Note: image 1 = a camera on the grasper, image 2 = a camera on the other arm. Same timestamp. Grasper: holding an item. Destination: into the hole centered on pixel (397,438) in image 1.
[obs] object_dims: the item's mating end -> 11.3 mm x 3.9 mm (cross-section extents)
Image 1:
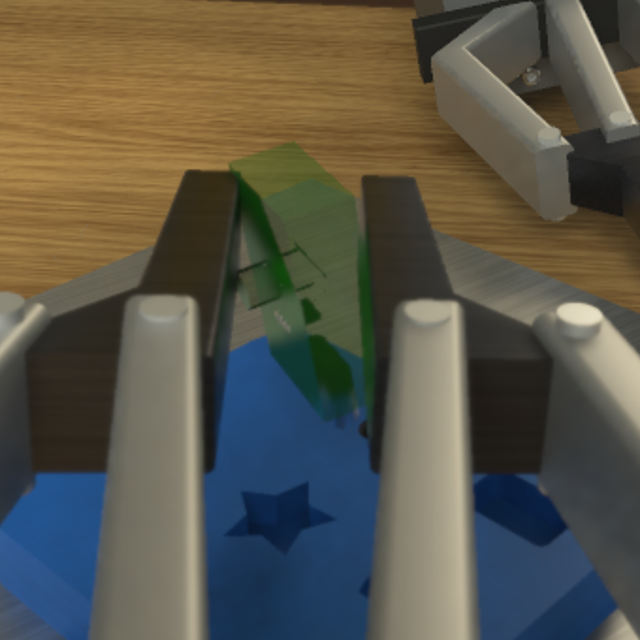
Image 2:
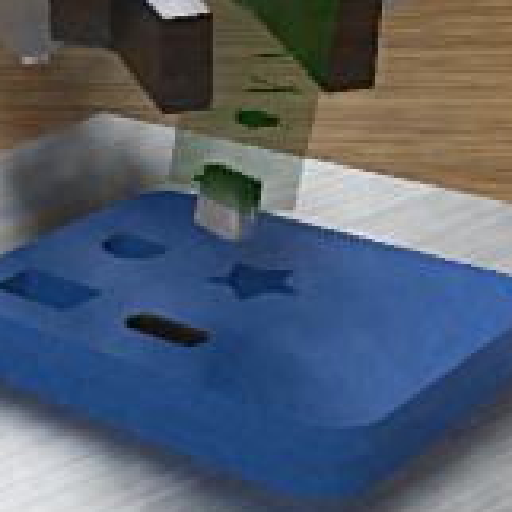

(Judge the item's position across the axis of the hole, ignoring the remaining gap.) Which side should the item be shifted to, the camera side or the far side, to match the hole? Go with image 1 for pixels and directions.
The far side, 8 mm.
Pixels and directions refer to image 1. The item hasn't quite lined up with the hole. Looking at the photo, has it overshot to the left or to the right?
It has overshot to the left.
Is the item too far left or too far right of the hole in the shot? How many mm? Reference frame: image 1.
Left, 9 mm
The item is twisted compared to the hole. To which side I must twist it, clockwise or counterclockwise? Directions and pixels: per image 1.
Counterclockwise
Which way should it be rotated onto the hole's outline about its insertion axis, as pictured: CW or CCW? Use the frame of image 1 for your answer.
CCW
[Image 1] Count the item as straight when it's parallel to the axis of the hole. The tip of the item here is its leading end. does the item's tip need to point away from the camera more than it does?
no
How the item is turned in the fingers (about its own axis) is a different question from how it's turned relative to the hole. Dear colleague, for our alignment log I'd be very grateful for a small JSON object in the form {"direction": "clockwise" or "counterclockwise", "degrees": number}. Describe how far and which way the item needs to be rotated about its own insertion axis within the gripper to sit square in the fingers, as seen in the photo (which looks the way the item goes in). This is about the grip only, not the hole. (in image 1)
{"direction": "clockwise", "degrees": 25}
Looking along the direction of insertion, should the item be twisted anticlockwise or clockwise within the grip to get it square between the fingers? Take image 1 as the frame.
clockwise
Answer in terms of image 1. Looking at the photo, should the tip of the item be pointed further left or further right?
It should be pointed further left.
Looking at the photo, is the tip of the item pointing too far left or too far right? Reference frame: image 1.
It's pointing too far right.
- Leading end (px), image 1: x=333, y=406
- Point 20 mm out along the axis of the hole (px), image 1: x=395, y=320
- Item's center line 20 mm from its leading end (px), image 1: x=309, y=284
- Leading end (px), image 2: x=221, y=230
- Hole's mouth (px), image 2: x=166, y=329
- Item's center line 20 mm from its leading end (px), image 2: x=248, y=93
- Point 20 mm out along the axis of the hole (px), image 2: x=175, y=200
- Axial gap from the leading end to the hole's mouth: 12 mm
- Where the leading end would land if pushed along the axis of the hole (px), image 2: x=215, y=303
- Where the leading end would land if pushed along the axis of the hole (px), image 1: x=337, y=476
